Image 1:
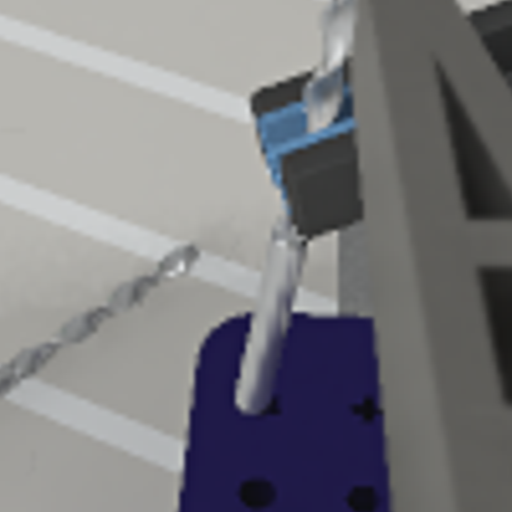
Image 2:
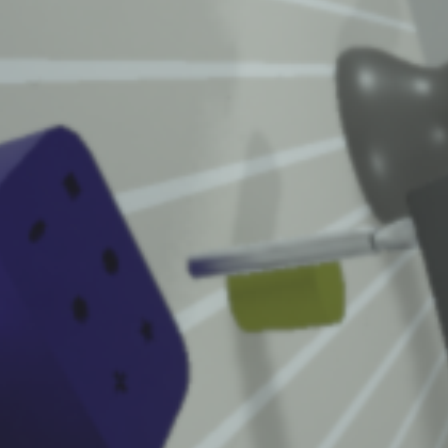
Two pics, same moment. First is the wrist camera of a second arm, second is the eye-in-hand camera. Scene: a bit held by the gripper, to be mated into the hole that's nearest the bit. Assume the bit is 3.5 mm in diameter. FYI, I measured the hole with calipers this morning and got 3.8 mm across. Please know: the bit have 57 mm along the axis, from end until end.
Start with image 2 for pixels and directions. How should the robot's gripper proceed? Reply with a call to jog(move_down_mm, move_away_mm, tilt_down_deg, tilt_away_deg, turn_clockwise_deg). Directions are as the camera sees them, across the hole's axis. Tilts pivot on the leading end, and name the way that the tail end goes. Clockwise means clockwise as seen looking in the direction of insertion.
jog(-2.8, -2.2, -3, 9, 0)
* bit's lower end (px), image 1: (252, 401)
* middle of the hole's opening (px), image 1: (257, 493)
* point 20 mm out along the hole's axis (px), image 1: (253, 366)
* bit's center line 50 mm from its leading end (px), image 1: (335, 38)
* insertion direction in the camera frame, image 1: [0.07, 0.73, 0.68]
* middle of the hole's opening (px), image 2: (110, 261)
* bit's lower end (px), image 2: (192, 266)
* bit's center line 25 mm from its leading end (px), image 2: (373, 239)
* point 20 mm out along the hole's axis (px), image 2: (250, 230)
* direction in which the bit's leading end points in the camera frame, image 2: [-0.78, 0.18, 0.60]
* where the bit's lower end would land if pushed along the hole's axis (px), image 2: (123, 280)
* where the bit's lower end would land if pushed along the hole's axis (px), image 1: (254, 465)
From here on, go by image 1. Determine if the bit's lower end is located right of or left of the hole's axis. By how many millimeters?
left, 0.3 mm
